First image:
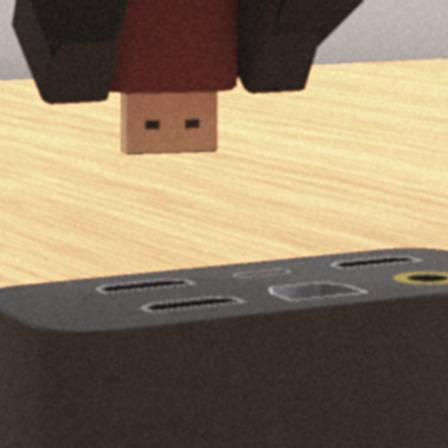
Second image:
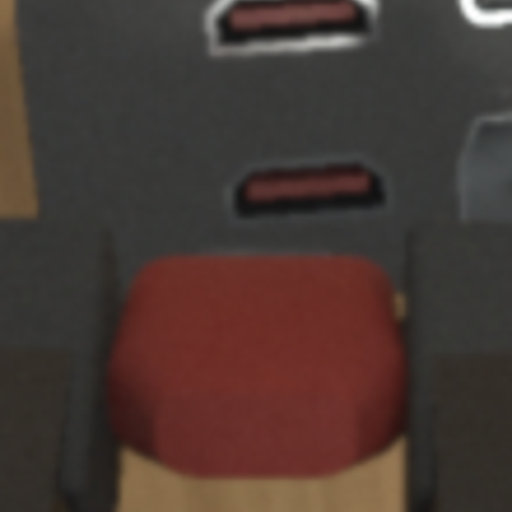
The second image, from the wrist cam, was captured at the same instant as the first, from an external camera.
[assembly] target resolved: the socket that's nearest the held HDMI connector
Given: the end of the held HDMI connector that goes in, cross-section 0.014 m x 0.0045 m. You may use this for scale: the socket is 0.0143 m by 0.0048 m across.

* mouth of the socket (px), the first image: (190, 304)
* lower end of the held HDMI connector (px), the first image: (167, 152)
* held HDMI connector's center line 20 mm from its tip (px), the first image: (166, 13)
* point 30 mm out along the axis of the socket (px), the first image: (186, 101)
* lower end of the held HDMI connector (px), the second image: (264, 274)
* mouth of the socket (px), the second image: (308, 189)
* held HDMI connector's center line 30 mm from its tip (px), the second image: (256, 427)
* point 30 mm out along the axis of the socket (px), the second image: (303, 302)
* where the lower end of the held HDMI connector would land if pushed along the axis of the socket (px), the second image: (272, 192)
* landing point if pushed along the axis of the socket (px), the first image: (169, 306)

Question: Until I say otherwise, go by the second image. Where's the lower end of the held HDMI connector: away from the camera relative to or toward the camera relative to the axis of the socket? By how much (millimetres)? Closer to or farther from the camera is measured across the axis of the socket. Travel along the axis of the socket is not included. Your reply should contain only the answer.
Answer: away, 0.5 mm

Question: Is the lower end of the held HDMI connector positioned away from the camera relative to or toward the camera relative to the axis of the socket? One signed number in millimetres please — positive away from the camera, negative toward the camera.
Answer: +0.5

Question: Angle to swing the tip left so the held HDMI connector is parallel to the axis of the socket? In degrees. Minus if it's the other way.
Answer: -1

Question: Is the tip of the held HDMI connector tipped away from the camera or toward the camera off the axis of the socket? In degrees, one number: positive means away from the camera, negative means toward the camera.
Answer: 0

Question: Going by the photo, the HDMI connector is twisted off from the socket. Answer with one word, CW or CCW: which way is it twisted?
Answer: CW

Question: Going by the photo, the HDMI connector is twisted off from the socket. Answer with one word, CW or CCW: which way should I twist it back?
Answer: CCW

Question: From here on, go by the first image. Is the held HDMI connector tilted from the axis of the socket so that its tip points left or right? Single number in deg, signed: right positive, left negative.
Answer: -1
